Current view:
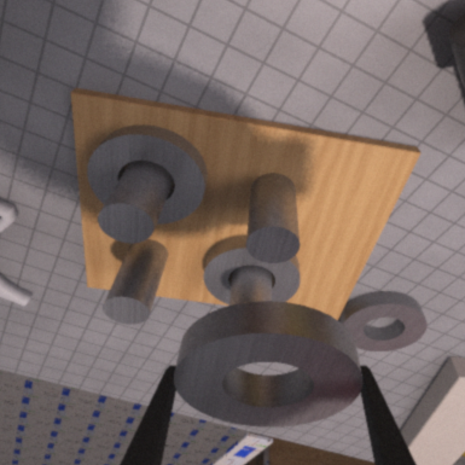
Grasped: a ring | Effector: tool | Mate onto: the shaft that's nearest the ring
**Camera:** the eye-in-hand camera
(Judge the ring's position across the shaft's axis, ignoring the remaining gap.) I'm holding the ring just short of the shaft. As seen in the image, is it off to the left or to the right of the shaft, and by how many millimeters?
To the left, 1.3 mm
